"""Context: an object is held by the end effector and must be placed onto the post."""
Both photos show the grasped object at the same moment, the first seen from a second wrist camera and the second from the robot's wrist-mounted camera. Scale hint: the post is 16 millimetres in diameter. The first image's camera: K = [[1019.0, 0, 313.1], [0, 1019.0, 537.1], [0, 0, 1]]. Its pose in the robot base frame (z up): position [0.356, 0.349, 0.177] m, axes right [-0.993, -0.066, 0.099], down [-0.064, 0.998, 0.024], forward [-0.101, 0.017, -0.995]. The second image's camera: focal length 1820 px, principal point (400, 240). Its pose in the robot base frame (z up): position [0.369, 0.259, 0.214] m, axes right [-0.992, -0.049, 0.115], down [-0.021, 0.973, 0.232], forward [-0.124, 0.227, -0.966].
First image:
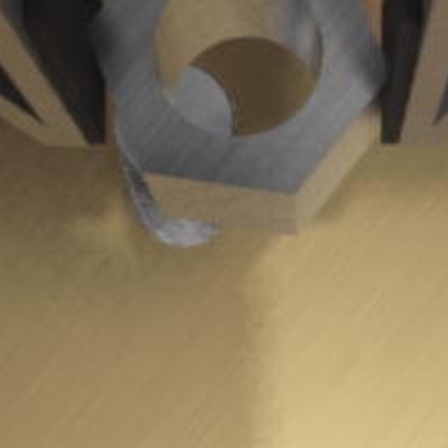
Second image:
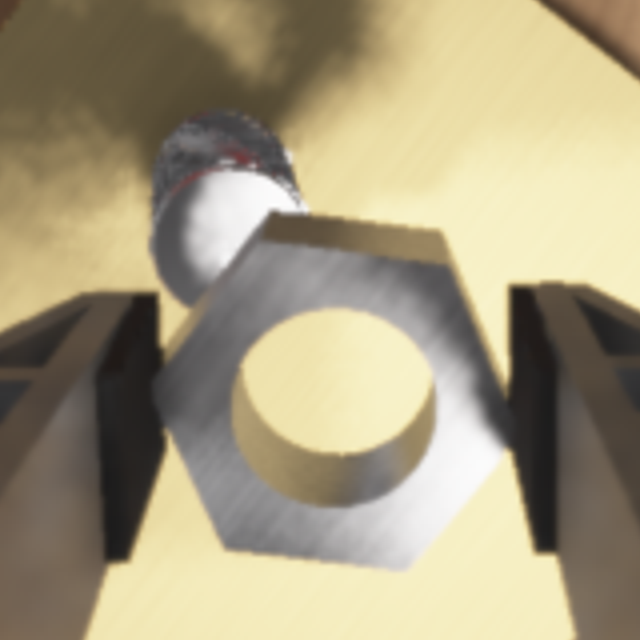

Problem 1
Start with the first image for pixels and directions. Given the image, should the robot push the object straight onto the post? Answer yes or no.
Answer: No. Tilt the object's rear end 5.7° right, pivoting on its leading end. Move the object 8 mm left and 6 mm away from the camera. Then slide it straight on.
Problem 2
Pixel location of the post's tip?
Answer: (175, 120)
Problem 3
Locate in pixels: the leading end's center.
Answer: (247, 111)
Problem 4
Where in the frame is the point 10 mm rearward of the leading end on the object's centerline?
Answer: (240, 69)
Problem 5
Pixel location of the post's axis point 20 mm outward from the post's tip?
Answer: (168, 49)
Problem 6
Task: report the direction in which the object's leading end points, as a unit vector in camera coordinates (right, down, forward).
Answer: [0.00, 0.00, 1.00]
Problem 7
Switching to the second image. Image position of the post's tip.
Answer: (230, 245)
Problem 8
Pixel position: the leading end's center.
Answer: (337, 362)
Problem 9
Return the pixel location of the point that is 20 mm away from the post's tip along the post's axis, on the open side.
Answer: (236, 301)
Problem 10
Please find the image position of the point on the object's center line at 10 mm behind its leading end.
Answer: (335, 397)
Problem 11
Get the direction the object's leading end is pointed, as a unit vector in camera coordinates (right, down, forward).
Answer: [-0.02, -0.21, 0.98]
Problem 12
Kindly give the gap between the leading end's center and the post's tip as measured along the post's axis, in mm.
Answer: 20
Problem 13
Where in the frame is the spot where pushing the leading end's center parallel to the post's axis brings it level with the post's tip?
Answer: (321, 302)
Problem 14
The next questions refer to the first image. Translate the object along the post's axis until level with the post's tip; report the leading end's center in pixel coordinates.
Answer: (242, 170)
